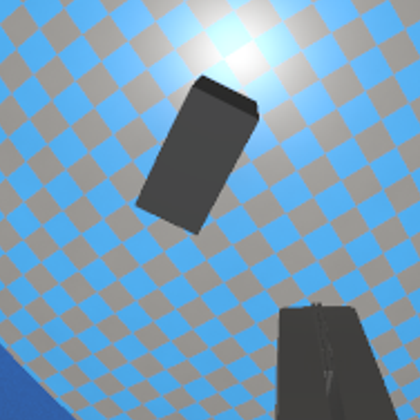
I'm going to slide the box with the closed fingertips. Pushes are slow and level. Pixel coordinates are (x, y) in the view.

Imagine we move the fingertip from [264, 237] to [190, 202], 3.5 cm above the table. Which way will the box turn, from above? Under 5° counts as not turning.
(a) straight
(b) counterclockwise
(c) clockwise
c
